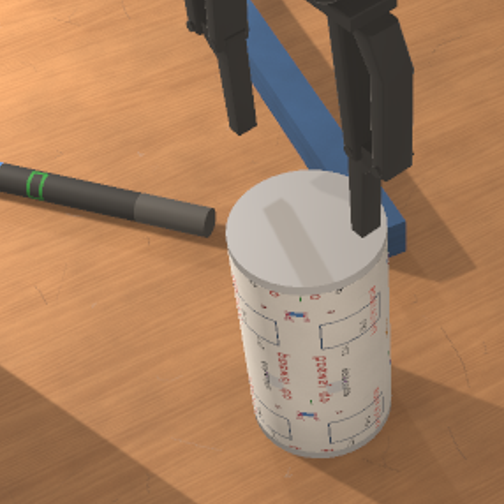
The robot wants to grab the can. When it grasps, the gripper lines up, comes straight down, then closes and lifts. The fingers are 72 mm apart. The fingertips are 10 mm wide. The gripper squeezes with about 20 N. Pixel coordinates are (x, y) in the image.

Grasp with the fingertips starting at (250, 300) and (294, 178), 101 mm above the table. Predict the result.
A finger hits the can on the way in.
